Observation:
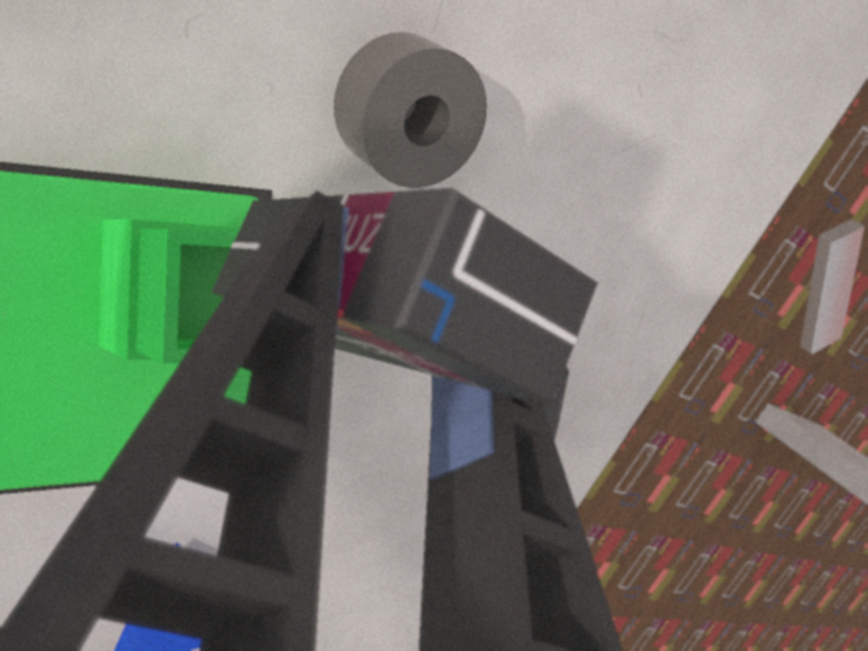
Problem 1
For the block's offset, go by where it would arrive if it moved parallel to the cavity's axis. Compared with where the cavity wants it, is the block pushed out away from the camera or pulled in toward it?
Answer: Pulled in
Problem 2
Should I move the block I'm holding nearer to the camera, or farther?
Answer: I should move it farther.
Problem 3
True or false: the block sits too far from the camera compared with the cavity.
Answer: False
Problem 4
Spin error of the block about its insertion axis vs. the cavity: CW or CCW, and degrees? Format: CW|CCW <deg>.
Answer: CW 22
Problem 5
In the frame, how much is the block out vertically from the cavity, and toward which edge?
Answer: 5.8 mm, toward the top edge
